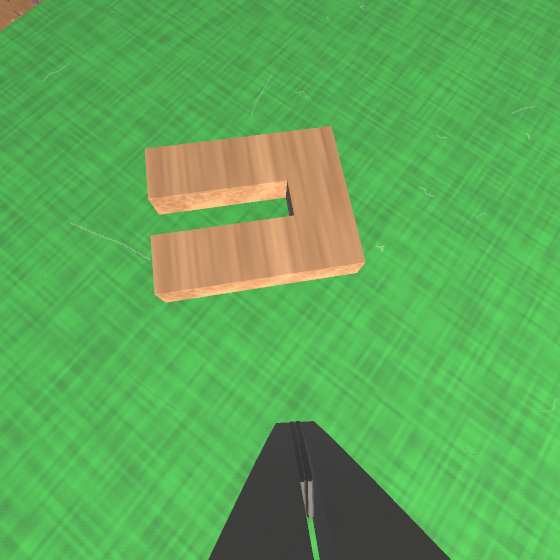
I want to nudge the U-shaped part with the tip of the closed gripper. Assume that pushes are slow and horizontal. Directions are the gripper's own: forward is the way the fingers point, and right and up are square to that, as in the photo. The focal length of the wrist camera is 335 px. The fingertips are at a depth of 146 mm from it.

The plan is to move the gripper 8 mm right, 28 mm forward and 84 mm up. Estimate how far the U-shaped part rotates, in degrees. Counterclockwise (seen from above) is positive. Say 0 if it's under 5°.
10

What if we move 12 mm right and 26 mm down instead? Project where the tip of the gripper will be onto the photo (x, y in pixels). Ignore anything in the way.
(324, 491)

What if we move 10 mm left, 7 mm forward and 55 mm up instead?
(268, 307)

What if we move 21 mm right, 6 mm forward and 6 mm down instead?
(340, 437)

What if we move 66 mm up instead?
(290, 284)
